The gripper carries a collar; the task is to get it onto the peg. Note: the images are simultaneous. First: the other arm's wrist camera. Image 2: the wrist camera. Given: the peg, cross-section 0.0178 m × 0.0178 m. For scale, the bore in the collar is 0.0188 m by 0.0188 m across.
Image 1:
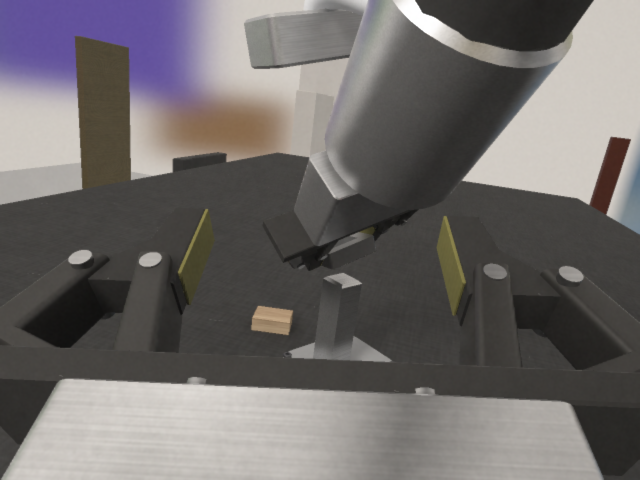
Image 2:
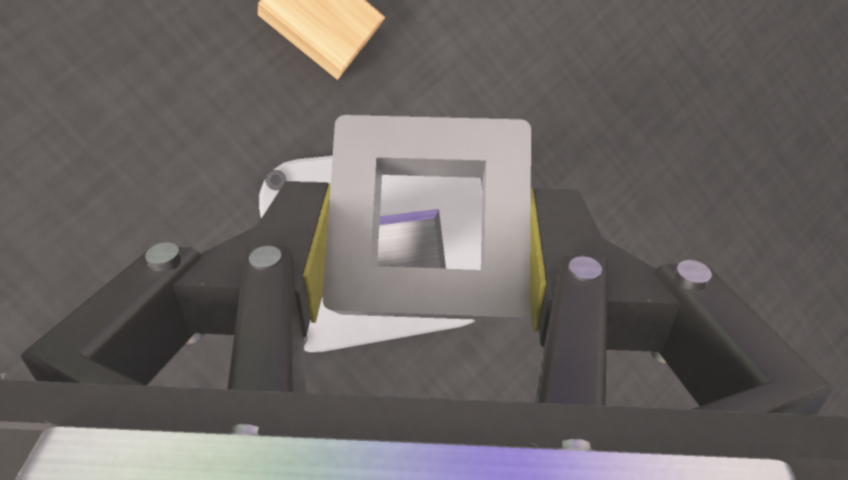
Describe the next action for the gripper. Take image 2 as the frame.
Swing the collar's back end 17° to the right and 12° toward the bottom of the picture, pivoting on its leading end. Roll it 11° anticlockwise, as seen from its back end. Shift the collar 2 mm to the left and 7 mm toward the bottom of the picture. Then push it straight on.
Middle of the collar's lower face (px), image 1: [341, 256]
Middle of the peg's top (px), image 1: [342, 278]
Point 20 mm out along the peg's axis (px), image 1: [347, 249]
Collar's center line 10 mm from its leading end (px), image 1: [338, 241]
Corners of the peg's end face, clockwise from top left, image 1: [327, 276], [343, 272], [358, 280], [342, 284]
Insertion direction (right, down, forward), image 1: [-0.12, 0.95, 0.30]
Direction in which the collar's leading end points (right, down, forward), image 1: [0.24, 0.93, 0.27]
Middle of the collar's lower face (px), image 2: [430, 225]
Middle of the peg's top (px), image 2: [405, 257]
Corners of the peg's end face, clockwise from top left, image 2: [366, 227], [434, 218], [442, 286], [375, 297]
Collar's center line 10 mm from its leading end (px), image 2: [429, 213]
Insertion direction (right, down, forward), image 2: [-0.26, -0.01, 0.97]
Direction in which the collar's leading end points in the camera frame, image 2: [0.03, 0.20, 0.98]
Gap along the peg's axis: 13 mm
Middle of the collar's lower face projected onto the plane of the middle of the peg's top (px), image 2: [413, 225]
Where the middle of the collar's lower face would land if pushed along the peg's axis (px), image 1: [339, 274]
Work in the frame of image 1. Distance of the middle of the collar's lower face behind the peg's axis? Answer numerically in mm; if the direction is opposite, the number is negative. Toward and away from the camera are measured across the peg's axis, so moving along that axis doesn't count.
6
